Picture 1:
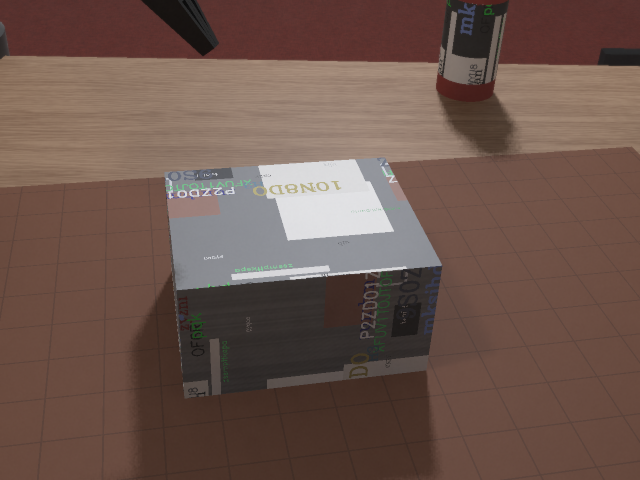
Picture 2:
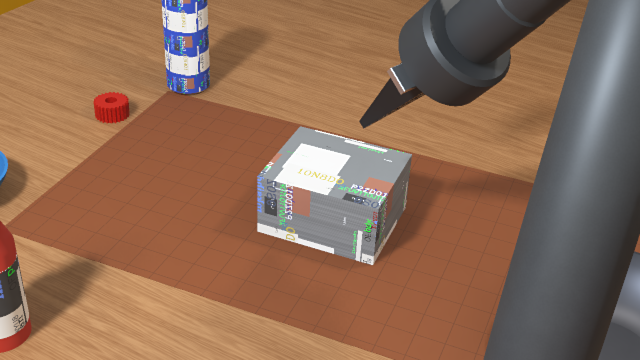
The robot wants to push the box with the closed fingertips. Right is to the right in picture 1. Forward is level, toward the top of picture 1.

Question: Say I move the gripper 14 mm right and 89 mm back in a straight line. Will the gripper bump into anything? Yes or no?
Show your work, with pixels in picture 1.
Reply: Path of the gripper's tip: (211, 49) to (224, 142)
Height above the table: 138 mm to 138 mm
Nothing is in the way.
Answer: No
